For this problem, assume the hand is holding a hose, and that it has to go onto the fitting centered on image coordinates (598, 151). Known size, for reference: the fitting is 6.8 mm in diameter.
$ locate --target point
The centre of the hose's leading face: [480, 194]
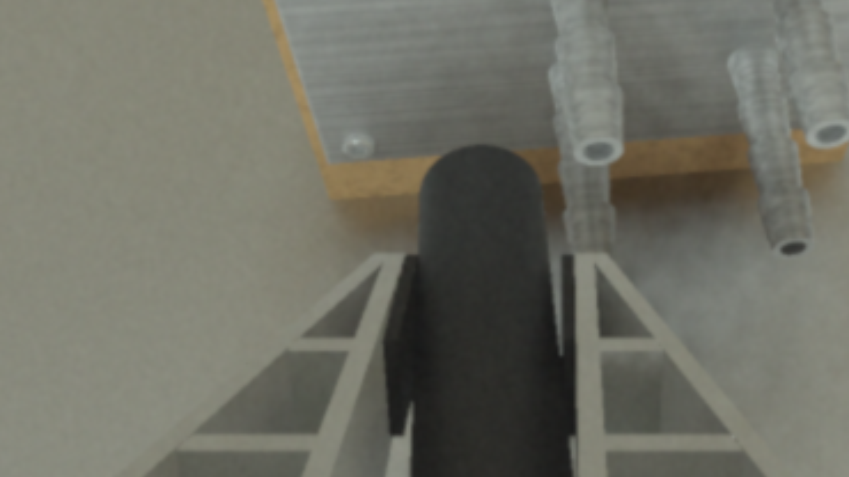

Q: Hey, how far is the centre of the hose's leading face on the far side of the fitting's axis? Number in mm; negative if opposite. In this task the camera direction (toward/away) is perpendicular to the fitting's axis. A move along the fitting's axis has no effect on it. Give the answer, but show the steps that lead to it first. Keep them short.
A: Leading end at [480, 194], fitting at [598, 151]
Gap along the axis ≈ 5.0 mm
Pushed straight on, it lands at [478, 153]
Its miss has a component of 8.9 px toward the camera
Scale that way ≈ 5.37 px/mm
Offset = 8.9 / 5.37 = 1.7 mm
=> -1.7
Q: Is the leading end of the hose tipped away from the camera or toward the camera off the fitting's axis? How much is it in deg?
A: 22° away
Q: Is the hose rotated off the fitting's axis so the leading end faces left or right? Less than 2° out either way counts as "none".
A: none
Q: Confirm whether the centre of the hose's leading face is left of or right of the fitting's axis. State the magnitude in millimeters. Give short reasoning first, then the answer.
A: Leading end at [480, 194], fitting at [598, 151]
Gap along the axis ≈ 5.0 mm
Pushed straight on, it lands at [478, 153]
Its miss has a component of 119.6 px left
Scale that way ≈ 9.58 px/mm
Offset = 119.6 / 9.58 = 12.5 mm
=> 12.5 mm left
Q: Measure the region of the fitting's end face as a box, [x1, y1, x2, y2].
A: [573, 137, 623, 165]
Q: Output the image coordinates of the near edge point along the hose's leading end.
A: [474, 143]
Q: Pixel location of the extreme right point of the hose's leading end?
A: [541, 188]
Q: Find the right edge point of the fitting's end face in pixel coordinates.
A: [623, 149]
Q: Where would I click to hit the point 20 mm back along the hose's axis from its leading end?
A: [486, 328]
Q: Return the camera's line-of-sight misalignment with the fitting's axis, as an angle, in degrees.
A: 56
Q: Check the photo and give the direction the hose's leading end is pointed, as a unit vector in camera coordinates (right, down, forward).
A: [-0.08, -0.58, 0.81]
